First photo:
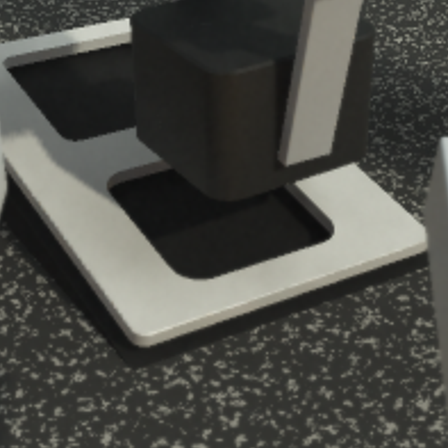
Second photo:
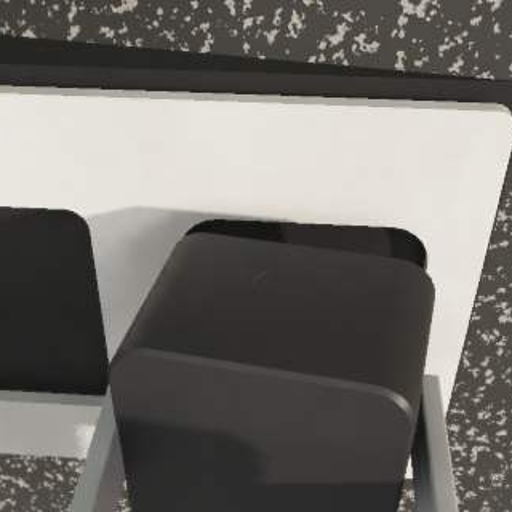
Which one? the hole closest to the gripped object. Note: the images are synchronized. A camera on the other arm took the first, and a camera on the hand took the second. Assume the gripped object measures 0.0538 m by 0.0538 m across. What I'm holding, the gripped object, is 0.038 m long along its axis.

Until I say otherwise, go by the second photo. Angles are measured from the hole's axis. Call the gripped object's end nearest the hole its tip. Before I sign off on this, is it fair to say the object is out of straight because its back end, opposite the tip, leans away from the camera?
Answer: Yes
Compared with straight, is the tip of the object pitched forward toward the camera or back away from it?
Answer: The tip is pitched forward toward the camera.
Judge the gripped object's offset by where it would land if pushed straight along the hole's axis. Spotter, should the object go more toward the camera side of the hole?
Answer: No
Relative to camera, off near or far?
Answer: Near
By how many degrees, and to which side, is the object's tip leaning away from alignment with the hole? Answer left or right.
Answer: 9 degrees, right
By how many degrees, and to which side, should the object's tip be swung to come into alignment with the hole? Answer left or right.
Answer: 9 degrees, left
